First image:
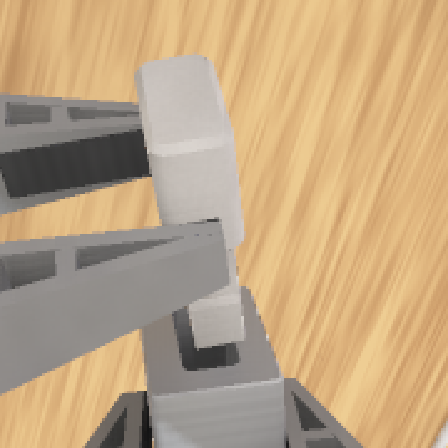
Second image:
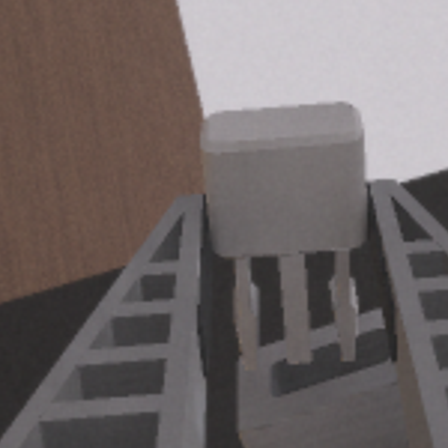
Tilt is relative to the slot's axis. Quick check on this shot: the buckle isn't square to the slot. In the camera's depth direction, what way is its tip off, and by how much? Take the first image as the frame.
Away from the camera, 16°
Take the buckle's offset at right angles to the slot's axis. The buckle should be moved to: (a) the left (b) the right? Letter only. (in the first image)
a
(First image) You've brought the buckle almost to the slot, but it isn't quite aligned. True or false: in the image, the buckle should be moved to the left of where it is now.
True
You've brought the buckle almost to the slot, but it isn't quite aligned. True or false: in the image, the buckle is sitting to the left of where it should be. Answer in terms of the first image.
False
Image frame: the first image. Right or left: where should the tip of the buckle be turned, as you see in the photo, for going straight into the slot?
left
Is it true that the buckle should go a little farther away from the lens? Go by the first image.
No
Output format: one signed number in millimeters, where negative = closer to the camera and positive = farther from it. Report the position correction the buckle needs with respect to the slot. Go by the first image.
-3.9
